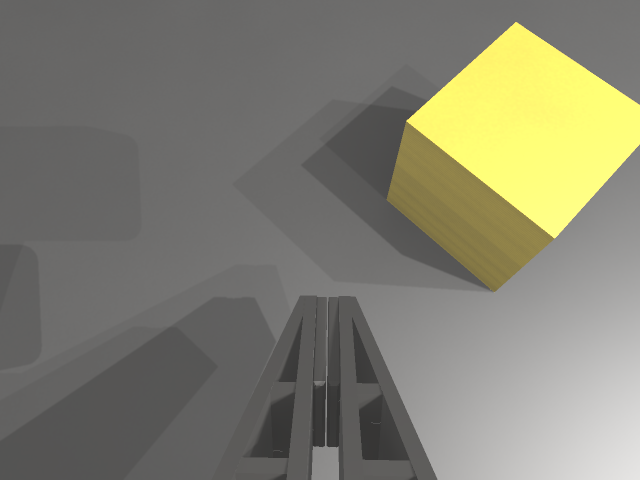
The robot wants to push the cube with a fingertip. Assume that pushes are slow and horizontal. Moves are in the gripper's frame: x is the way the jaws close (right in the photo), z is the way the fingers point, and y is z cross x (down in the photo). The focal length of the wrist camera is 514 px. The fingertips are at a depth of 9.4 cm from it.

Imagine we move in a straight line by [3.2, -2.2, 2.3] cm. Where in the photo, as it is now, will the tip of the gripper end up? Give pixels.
[487, 170]

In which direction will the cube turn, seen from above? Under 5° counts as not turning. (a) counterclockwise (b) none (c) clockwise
b
